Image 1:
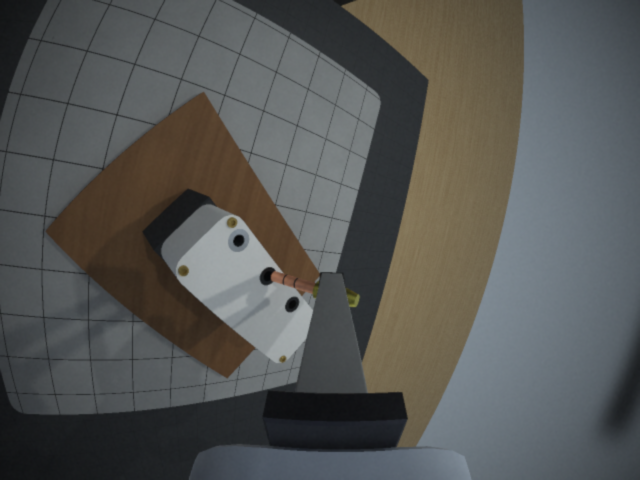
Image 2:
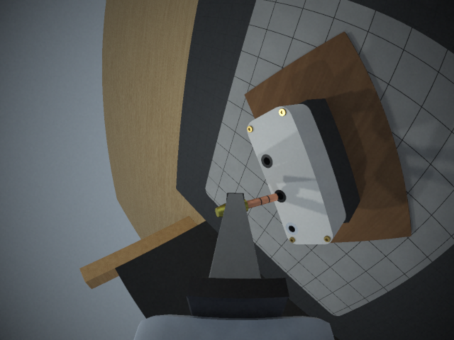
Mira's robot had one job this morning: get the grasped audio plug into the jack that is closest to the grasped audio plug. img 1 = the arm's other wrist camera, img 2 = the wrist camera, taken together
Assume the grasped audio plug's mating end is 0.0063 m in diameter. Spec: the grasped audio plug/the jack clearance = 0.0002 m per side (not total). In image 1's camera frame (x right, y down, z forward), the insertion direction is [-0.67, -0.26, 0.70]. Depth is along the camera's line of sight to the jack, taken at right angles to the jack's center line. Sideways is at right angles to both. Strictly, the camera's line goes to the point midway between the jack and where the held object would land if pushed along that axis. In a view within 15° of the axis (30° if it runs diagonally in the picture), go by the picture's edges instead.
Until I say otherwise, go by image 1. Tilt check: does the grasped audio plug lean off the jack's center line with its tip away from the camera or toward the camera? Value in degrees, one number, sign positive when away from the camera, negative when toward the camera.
-15
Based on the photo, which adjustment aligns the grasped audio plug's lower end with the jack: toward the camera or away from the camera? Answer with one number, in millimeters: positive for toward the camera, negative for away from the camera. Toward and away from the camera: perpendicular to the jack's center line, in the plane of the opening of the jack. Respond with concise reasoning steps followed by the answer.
Image 1: tip at [273, 275], jack at [268, 276]
Image 2: tip at [276, 196], jack at [280, 196]
Let g be the gap along the axis, d the offset away from image 1's camera, and s the offset downward in image 1
s ≈ -1.8 mm
In image 1 it looks 2.4 mm out along the axis: 0.64 g + 0.77 d + 0.01 s = 2.4
In image 2 it looks -1.4 mm across the axis (down is positive): -0.99 d + 0.11 s = -1.4
Solving: g = 2.3 mm, d = 1.2 mm
So: 1.2
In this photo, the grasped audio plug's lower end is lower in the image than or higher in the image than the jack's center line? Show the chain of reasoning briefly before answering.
Tip at [273, 275], jack at [268, 276]
Gap along the axis ≈ 2.3 mm
Pushed straight in, it lands at [271, 274]
Its miss has a component of 3.0 px up in the image
Scale that way ≈ 1.67 px/mm
Offset = 3.0 / 1.67 = 1.8 mm
So: Higher
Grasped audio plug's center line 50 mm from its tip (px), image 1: [350, 299]
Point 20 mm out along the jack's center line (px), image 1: [287, 288]
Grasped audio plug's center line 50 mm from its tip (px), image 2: [221, 211]
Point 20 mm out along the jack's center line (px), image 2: [266, 206]
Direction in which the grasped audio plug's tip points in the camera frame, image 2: [0.91, -0.16, 0.39]
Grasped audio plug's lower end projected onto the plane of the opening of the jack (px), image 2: [278, 195]
